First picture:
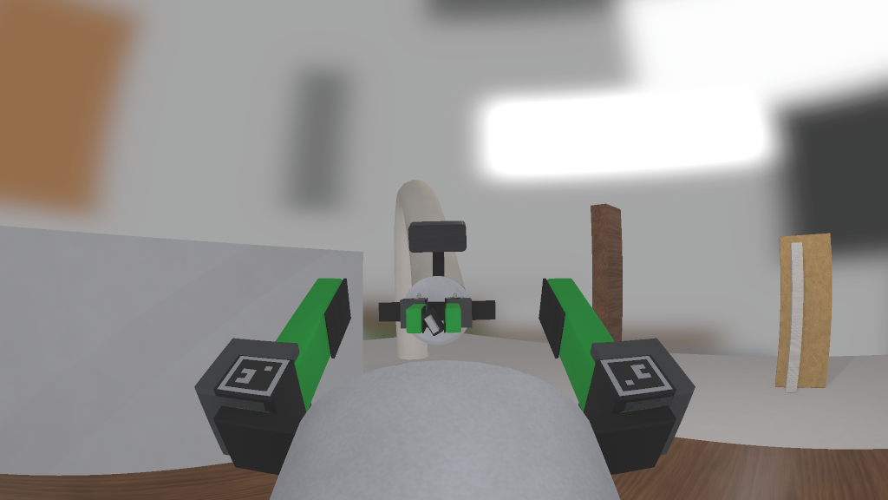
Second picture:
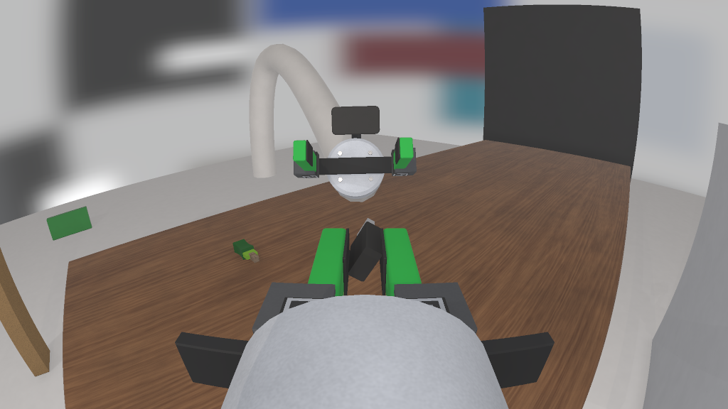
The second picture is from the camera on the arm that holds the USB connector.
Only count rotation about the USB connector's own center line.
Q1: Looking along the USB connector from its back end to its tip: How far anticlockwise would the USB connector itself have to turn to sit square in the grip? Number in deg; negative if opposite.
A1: +30.1
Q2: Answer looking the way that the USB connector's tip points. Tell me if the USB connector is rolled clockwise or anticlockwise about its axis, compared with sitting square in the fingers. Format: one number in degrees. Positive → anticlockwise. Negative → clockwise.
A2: -30.1
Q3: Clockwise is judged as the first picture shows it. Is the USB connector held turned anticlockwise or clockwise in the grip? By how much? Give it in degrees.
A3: 30.1° anticlockwise
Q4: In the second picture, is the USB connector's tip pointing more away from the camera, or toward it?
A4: away
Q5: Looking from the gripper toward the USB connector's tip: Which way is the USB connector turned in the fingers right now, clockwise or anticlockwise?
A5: clockwise
